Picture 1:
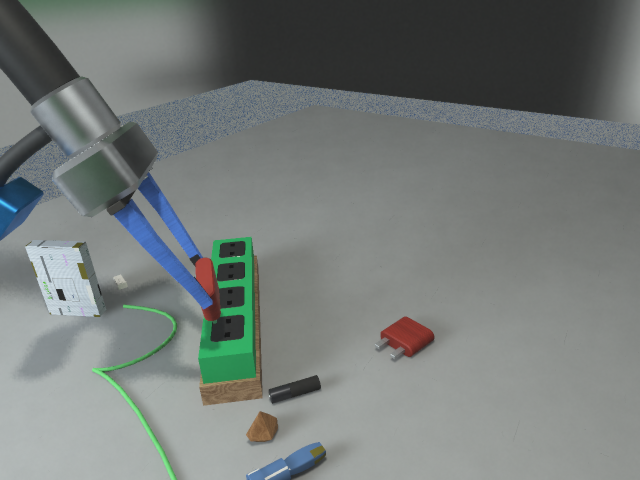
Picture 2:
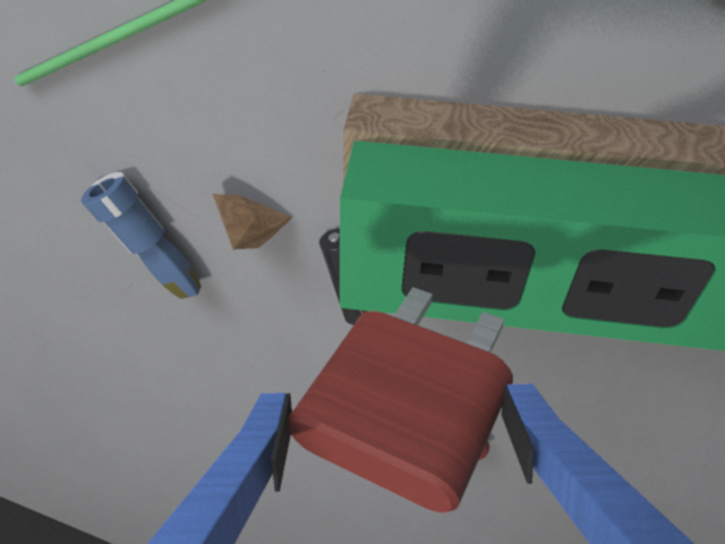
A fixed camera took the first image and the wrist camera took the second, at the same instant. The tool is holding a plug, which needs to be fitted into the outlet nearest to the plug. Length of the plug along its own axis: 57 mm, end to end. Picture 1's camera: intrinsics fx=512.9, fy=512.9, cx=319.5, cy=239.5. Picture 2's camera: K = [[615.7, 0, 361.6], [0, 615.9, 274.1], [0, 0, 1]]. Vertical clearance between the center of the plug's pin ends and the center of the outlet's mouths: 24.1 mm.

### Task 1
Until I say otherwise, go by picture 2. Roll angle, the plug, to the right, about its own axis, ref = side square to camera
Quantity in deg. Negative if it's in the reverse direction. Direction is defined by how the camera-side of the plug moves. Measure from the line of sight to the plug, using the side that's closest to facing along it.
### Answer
-15.7

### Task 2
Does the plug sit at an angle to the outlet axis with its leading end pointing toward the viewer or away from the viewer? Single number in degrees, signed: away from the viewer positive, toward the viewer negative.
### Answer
2.3

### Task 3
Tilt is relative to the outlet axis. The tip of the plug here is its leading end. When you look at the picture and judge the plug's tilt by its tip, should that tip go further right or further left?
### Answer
The tip should go further left.

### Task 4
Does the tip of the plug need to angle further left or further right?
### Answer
Further left

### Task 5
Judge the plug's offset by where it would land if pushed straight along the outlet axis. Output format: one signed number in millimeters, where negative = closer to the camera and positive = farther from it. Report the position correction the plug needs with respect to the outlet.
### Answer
10

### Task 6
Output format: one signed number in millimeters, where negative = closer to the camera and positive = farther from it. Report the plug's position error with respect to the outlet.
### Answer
-10

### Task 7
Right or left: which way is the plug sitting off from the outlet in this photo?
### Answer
left

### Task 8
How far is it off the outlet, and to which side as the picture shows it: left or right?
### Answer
2 mm to the left

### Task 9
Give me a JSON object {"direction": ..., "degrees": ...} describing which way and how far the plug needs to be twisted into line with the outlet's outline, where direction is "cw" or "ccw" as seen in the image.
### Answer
{"direction": "cw", "degrees": 3.7}

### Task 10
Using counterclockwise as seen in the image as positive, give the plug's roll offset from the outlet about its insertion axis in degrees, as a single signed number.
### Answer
3.7

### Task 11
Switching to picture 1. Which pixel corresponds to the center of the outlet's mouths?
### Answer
x=227, y=327

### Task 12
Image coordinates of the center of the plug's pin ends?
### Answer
x=214, y=311

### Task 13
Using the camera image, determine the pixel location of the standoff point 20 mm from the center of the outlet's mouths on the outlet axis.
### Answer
x=225, y=311

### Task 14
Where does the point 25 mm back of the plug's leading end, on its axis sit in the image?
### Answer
x=210, y=296

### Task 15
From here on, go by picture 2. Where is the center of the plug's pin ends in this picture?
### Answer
x=457, y=306

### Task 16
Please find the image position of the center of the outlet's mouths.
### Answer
x=465, y=272

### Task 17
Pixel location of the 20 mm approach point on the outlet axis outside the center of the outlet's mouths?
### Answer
x=464, y=318

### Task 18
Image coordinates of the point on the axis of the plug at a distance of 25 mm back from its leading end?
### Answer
x=422, y=368

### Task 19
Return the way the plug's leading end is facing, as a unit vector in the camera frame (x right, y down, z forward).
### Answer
[0.47, -0.63, 0.62]

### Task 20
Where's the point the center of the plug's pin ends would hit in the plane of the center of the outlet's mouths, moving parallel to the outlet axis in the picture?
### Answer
x=458, y=250

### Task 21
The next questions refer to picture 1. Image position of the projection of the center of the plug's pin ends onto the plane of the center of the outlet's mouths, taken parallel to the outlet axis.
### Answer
x=217, y=331
